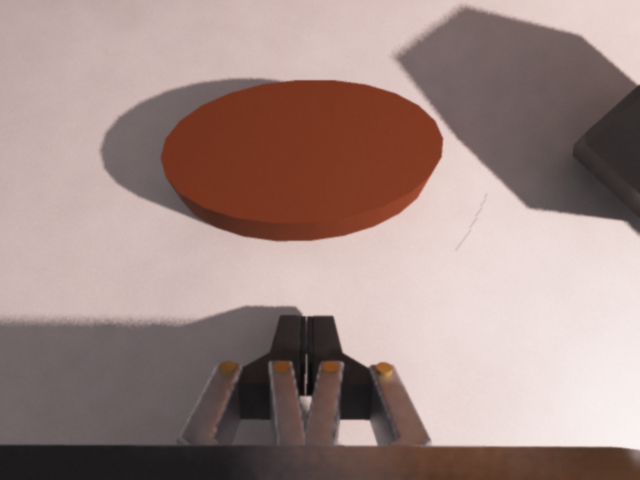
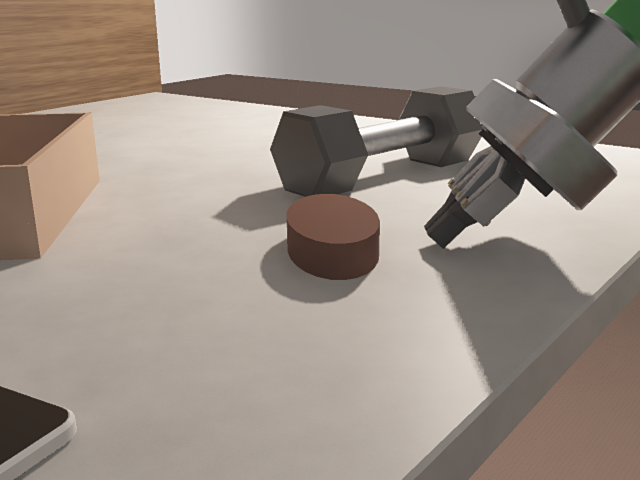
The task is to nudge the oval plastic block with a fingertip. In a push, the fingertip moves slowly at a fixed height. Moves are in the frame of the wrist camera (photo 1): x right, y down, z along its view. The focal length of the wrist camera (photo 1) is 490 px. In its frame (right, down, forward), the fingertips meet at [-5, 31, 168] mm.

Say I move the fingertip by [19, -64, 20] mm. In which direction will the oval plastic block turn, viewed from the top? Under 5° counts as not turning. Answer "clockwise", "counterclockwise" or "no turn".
counterclockwise
